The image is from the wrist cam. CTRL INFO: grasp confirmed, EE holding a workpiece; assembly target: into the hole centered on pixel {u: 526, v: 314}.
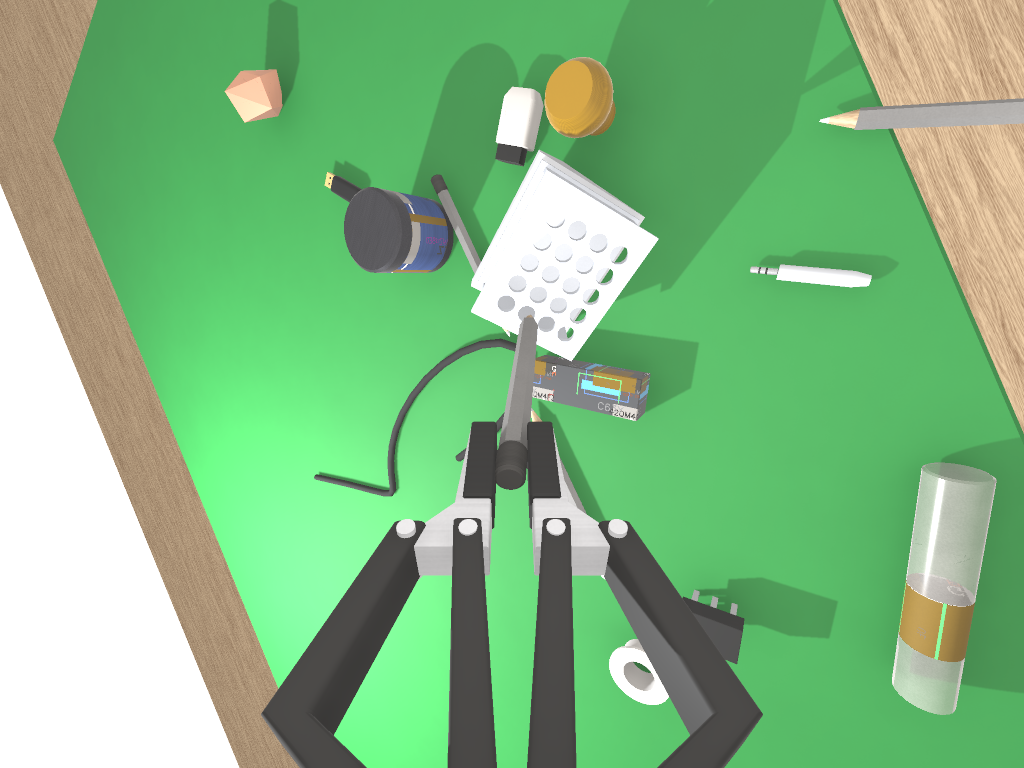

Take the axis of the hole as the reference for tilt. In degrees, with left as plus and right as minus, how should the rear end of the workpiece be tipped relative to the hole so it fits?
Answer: -4.3°
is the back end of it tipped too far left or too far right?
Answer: left
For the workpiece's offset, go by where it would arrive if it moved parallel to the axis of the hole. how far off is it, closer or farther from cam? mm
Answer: closer, 6.5 mm
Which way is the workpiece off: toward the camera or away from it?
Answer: Toward the camera, 6.5 mm.
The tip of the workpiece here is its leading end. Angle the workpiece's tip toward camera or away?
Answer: toward
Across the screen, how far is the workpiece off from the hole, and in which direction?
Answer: 2.0 mm to the right
